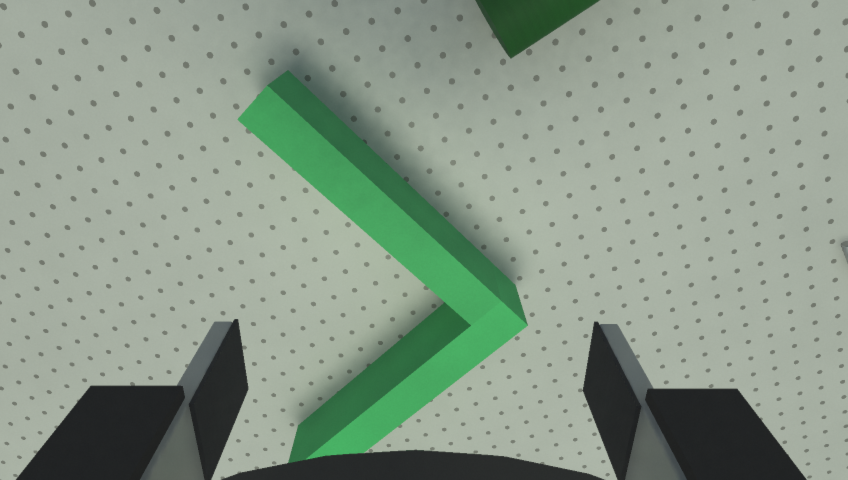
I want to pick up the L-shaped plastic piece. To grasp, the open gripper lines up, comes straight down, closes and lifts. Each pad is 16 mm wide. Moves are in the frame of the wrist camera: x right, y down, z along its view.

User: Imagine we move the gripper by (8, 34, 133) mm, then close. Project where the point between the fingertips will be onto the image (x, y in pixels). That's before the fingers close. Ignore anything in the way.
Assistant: (439, 371)

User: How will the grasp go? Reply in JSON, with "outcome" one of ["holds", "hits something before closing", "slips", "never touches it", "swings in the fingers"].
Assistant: {"outcome": "holds"}

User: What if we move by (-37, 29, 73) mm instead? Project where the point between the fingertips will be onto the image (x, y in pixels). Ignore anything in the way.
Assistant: (303, 400)

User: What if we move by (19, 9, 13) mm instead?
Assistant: (507, 387)
